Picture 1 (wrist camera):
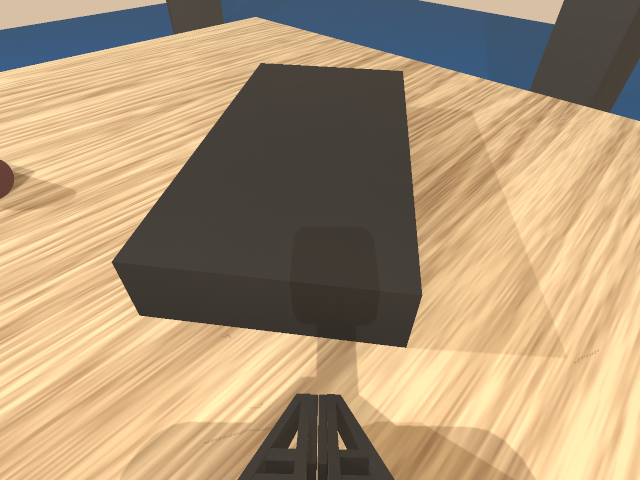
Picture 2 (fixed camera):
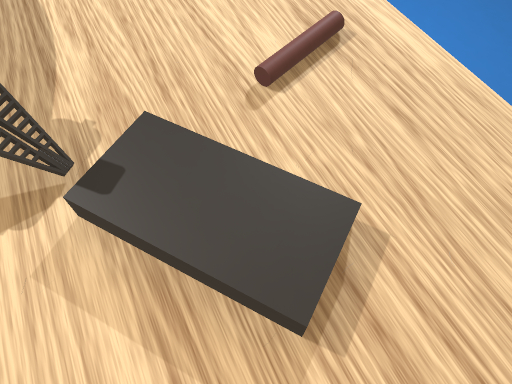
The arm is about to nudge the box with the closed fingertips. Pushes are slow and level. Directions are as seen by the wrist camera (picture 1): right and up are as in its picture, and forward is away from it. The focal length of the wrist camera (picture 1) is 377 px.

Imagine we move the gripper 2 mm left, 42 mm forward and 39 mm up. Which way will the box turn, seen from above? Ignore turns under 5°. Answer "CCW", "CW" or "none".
none

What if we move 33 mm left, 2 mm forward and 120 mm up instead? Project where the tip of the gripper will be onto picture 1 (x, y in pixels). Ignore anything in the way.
(216, 25)
